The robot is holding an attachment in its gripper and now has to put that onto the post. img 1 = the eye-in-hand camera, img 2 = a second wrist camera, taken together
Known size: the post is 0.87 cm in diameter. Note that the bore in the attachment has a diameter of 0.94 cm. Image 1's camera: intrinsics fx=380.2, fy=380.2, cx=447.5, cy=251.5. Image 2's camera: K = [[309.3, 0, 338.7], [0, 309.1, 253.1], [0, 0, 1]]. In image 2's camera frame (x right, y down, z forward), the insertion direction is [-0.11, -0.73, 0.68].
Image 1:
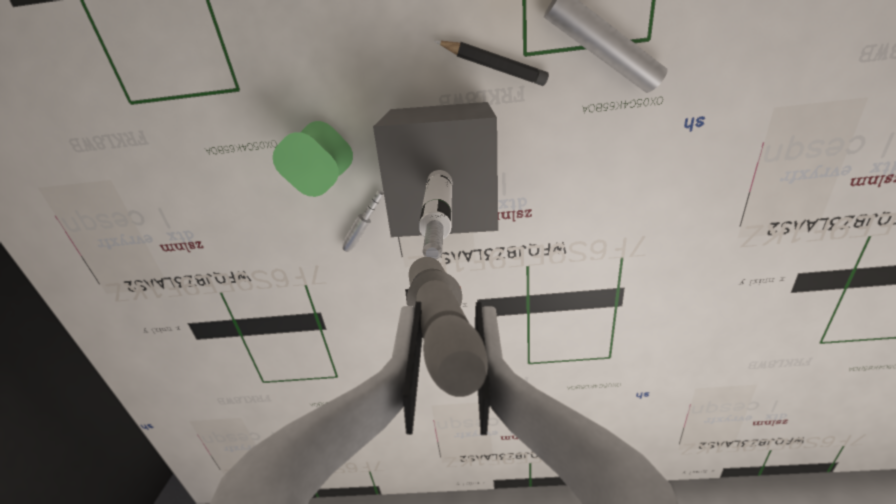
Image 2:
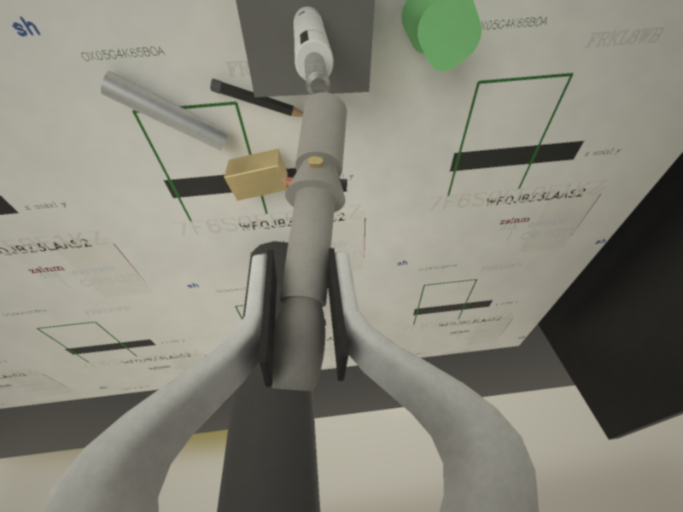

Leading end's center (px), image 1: (426, 274)
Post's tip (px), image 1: (432, 253)
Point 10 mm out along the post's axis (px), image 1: (431, 264)
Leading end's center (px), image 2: (325, 110)
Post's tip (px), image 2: (318, 86)
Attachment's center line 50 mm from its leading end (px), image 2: (309, 250)
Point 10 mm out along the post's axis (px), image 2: (319, 96)
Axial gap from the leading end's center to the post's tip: 18.8 mm
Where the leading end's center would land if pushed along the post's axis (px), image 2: (321, 89)
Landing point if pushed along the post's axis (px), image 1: (429, 251)

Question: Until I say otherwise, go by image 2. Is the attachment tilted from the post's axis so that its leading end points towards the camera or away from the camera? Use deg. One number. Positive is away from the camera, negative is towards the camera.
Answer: -18

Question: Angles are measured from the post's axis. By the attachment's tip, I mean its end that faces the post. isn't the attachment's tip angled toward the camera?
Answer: yes

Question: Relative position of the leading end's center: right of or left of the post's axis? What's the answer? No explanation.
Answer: Right

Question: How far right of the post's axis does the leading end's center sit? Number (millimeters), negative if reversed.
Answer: 1.1

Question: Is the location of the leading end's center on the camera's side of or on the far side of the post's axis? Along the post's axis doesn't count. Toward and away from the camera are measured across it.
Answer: Far side

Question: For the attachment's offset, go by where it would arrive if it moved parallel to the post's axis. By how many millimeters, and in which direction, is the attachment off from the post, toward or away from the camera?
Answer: 1.2 mm away from the camera

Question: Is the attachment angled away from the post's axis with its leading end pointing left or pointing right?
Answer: Right
